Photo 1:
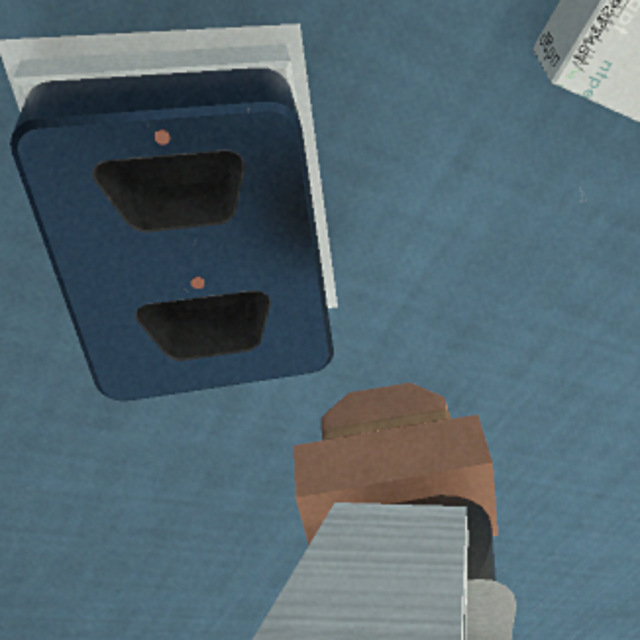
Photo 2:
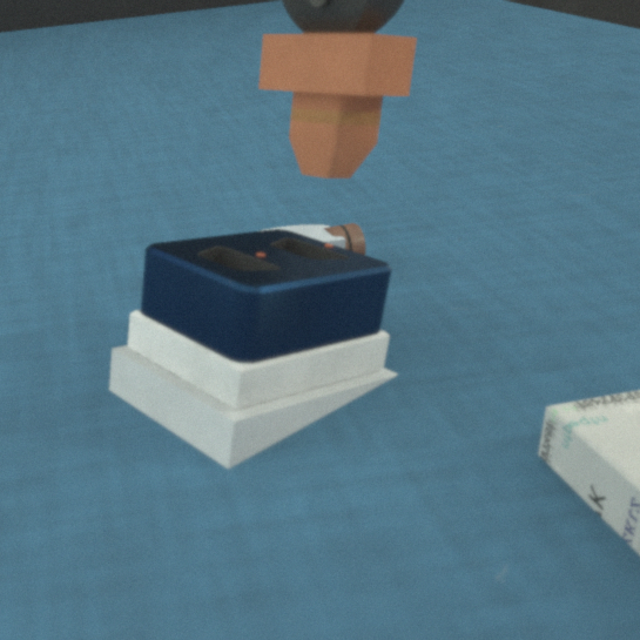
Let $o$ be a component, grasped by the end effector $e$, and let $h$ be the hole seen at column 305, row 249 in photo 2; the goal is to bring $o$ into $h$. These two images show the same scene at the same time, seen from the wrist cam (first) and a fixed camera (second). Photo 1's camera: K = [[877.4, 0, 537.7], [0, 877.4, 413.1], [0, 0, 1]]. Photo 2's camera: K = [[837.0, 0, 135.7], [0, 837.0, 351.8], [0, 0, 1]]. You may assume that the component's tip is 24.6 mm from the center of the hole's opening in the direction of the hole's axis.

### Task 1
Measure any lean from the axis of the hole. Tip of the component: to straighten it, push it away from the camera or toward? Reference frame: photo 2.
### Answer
Away
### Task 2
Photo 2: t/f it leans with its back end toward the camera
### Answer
false
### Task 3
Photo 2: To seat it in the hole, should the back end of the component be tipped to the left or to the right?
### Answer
right
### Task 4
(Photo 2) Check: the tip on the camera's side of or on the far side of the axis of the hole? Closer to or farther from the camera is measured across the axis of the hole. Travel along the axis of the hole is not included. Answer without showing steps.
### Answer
camera's side
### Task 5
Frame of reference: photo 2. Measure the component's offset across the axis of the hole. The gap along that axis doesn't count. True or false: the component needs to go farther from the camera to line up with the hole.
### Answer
True
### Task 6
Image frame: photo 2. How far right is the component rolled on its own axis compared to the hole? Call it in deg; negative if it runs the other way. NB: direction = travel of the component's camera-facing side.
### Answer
3
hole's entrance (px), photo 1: (175, 192)
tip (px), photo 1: (381, 400)
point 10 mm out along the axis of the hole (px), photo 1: (175, 221)
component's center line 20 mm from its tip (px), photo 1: (396, 484)
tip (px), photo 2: (322, 175)
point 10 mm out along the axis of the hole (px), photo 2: (311, 210)
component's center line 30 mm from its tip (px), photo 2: (339, 16)
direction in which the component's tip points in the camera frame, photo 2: [-0.04, 0.95, 0.32]
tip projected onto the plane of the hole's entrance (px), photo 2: (304, 291)
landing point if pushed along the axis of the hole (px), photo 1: (358, 318)
